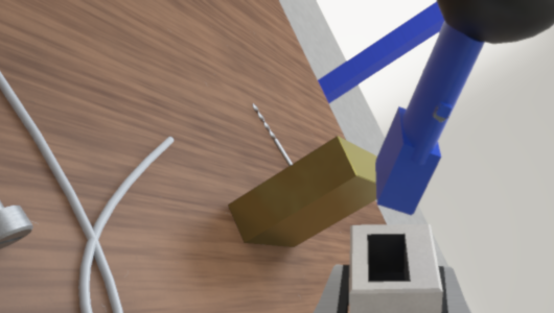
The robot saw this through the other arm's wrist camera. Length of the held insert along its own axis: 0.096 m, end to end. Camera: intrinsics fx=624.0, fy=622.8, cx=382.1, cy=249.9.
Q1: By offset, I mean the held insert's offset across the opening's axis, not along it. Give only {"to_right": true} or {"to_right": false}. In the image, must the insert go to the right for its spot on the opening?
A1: {"to_right": false}
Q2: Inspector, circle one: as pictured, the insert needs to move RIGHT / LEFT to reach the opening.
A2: Left
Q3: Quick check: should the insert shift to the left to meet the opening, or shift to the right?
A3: It should shift to the left.
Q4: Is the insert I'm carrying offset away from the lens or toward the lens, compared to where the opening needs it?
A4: It's offset toward the lens.
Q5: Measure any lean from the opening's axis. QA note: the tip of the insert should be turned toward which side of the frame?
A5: Right
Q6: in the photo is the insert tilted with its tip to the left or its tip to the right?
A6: left
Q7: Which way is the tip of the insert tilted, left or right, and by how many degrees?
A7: Left, 21 degrees
